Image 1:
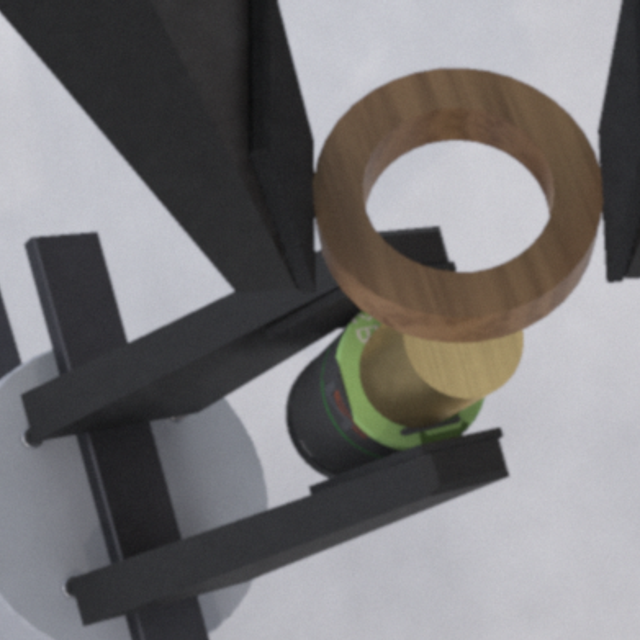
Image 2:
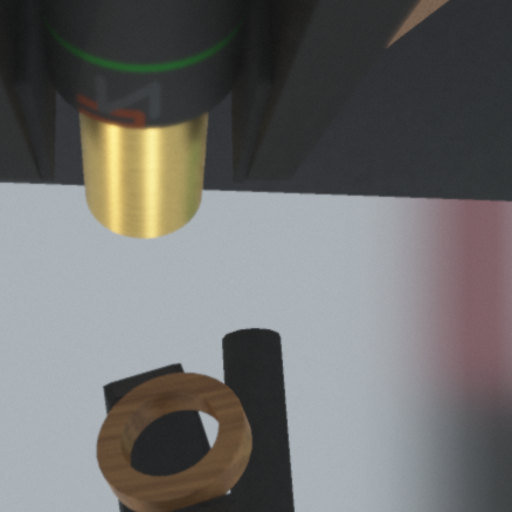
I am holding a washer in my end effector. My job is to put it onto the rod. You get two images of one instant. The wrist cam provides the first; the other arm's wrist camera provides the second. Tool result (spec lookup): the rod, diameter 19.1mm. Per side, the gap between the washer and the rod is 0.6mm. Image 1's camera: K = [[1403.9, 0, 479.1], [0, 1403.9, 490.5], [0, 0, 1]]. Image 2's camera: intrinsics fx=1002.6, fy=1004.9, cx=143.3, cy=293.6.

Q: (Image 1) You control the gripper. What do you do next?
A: Swing the washer's back end 16° right and 14° down in the image, pivoting on its leading end. Move the washer 17.8 mm right. Then slide it straight on.
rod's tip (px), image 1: (464, 335)
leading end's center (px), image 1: (457, 218)
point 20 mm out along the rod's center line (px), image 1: (508, 304)
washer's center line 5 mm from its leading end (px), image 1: (458, 193)
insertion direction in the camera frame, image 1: [-0.31, 0.11, 0.94]
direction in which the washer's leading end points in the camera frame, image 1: [-0.04, 0.35, 0.93]
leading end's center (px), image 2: (168, 432)
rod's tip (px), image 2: (143, 191)
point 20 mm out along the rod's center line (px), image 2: (143, 262)
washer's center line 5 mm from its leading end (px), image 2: (176, 447)
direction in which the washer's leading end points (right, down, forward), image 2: [-0.31, -0.67, -0.67]
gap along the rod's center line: 54.0 mm
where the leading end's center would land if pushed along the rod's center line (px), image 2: (176, 278)
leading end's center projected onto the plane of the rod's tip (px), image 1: (348, 327)

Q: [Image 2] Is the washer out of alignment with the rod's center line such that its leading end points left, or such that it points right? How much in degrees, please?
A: left, 18°

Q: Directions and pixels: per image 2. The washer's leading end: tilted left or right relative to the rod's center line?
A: left
